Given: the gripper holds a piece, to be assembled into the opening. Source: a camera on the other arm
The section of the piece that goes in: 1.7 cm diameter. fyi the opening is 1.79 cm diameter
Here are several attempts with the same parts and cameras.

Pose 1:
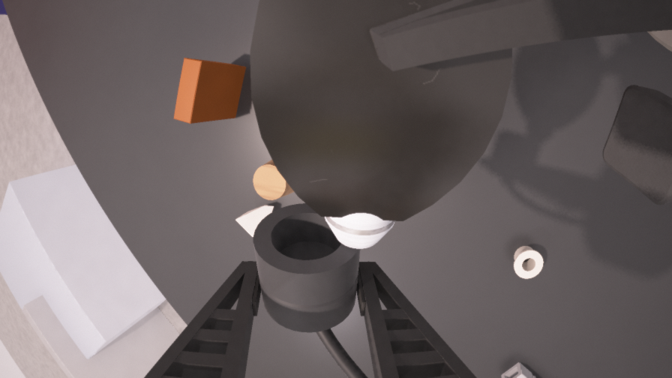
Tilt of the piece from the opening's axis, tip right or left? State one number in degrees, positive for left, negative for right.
2
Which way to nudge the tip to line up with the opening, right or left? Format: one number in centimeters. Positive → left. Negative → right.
1.25
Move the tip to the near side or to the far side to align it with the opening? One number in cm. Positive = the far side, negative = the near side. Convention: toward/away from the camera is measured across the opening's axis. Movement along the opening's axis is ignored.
-0.06
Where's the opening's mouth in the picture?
x=307, y=234
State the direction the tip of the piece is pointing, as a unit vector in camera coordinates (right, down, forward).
[-0.05, 0.83, 0.55]

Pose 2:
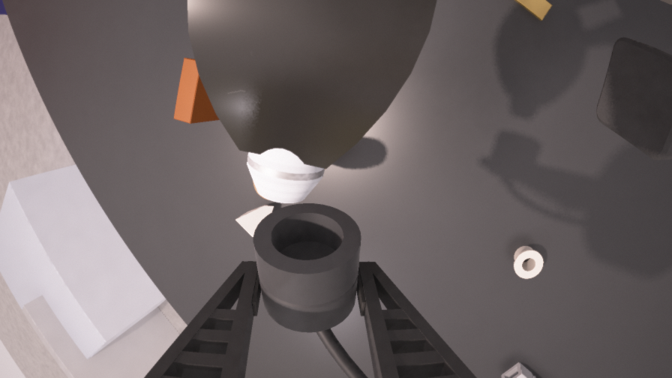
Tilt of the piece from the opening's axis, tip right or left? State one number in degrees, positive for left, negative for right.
12
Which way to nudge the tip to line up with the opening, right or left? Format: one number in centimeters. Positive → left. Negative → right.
-0.55
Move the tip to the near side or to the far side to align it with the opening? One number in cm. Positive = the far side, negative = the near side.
0.01
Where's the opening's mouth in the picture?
x=307, y=234
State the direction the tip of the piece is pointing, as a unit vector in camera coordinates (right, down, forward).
[-0.21, 0.90, 0.38]

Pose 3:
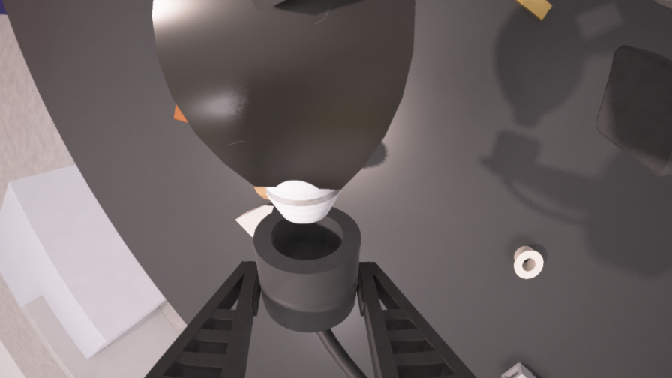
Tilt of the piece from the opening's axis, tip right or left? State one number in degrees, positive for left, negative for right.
-2
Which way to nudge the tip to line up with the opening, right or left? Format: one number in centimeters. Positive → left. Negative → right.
-0.02
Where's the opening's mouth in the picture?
x=307, y=234
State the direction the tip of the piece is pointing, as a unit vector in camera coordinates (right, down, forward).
[0.01, 0.85, 0.52]

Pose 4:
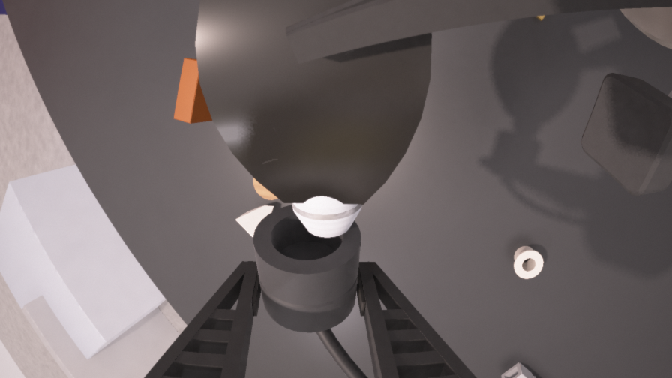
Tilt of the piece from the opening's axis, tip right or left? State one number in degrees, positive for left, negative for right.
-3
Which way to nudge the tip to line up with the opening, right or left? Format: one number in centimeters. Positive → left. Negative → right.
0.54
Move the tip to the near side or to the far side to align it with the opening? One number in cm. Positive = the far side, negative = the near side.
-0.29
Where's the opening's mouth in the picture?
x=307, y=234
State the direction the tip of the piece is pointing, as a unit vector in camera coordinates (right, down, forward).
[0.03, 0.89, 0.46]

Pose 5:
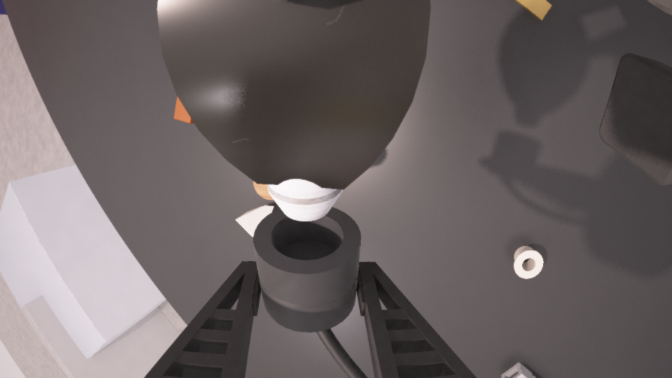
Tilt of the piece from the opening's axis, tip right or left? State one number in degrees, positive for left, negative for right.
0
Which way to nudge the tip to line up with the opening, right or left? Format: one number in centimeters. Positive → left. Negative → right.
0.00
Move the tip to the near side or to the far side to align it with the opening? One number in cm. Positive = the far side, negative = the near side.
0.00
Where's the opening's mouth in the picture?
x=307, y=234
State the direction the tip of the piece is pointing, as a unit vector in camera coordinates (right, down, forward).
[-0.02, 0.83, 0.55]

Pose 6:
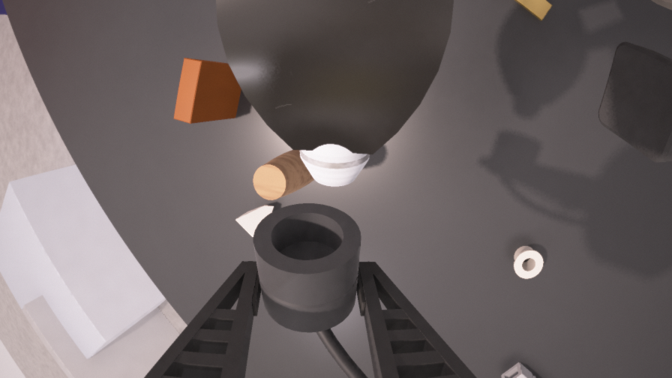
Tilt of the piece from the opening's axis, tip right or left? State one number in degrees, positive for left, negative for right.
0
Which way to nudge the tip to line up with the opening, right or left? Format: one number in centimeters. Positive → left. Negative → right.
0.68
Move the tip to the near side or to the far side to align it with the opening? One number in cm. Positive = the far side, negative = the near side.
-1.02
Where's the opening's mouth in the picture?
x=307, y=234
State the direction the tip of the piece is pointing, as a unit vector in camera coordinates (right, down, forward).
[-0.02, 0.83, 0.55]

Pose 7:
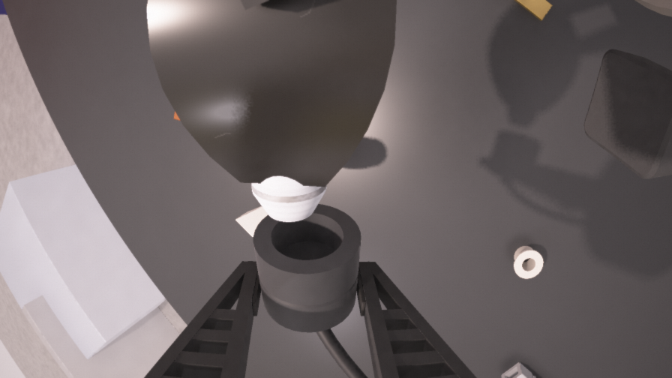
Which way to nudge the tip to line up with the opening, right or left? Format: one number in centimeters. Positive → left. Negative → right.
-0.37
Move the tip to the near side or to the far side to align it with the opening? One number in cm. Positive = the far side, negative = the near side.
-0.04
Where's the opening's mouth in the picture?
x=307, y=234
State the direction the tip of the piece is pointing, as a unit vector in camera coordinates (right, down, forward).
[-0.01, 0.88, 0.47]

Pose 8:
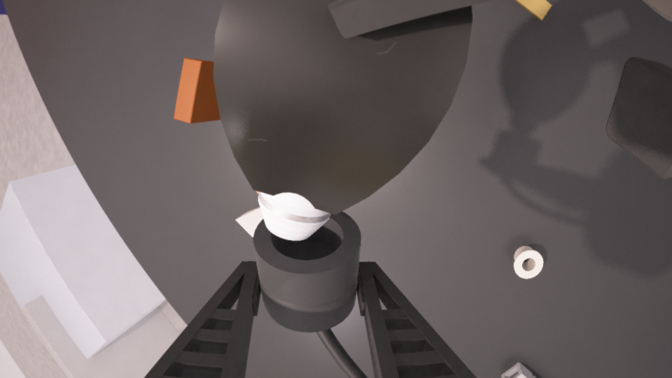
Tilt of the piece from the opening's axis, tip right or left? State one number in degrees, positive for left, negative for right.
17
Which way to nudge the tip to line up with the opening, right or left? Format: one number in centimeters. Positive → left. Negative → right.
-0.44
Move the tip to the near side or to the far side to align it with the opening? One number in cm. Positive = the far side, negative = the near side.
0.17
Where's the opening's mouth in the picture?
x=307, y=234
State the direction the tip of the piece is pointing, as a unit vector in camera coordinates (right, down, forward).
[-0.29, 0.88, 0.38]
